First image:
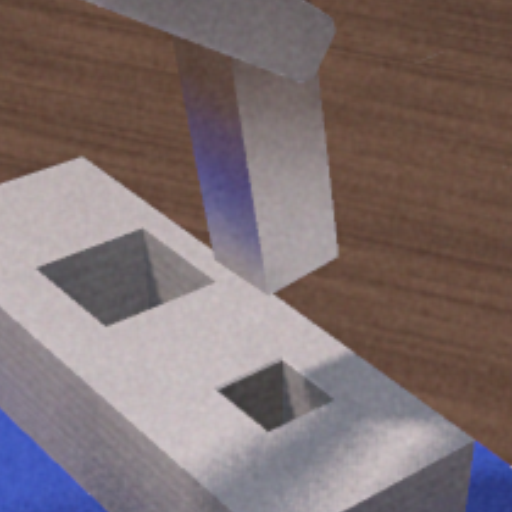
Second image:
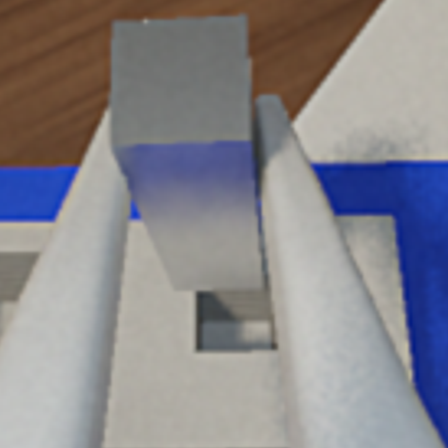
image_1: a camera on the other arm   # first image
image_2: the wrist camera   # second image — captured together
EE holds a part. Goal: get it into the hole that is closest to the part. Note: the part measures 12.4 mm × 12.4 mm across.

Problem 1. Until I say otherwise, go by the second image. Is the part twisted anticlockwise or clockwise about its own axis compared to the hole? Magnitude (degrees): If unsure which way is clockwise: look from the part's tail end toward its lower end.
0 degrees

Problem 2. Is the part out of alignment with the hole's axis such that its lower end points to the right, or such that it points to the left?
right

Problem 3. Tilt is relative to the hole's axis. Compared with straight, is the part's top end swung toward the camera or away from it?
The top end is swung toward the camera.

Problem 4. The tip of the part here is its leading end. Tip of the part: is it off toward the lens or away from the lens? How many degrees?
Away from the lens, 7°

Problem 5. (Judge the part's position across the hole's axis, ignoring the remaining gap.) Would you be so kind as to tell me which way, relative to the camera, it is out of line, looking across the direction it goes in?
Away from the camera

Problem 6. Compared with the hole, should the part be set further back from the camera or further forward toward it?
Further forward

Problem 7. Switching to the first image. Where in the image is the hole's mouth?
(275,393)

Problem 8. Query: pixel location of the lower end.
(276,258)

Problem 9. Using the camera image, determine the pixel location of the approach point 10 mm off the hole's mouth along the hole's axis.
(275,336)

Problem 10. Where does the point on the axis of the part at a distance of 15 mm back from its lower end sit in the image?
(261,160)

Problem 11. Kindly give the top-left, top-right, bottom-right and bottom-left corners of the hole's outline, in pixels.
(216,388), (282,358), (335,397), (268,430)

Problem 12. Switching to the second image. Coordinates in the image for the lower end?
(218,246)

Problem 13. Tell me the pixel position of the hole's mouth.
(235,310)

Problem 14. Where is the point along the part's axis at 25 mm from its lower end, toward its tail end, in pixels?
(204,186)

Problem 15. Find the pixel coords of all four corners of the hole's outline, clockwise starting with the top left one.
(195,273), (274,272), (277,349), (195,350)

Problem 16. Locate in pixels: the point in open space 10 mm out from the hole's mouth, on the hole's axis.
(235,287)

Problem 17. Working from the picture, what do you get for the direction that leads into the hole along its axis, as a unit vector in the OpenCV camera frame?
[0.04, 0.52, 0.85]

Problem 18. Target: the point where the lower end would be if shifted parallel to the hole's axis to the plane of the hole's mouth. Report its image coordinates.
(220,299)

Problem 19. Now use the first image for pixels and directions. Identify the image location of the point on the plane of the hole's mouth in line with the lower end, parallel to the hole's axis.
(276,380)
